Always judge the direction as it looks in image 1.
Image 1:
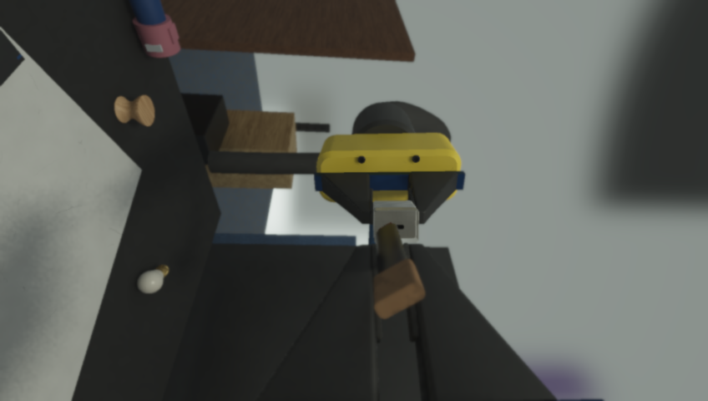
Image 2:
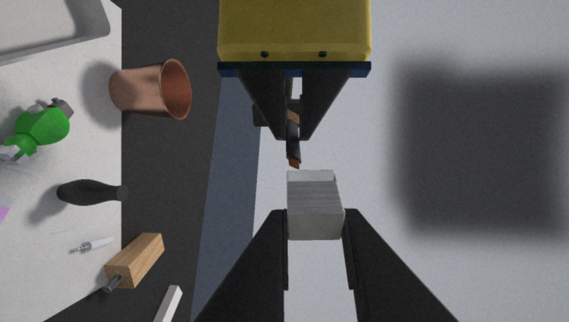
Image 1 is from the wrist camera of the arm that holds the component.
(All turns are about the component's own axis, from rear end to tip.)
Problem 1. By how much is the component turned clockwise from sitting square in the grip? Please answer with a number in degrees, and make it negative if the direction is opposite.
-31
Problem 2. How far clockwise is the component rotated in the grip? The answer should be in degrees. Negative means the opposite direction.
-31
